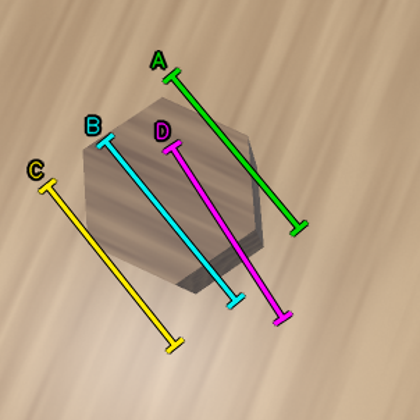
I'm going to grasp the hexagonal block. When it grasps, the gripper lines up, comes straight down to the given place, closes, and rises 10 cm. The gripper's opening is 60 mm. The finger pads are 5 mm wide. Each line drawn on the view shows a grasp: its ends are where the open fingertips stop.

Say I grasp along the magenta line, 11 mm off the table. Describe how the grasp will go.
A finger hits the hexagonal block on the way in.
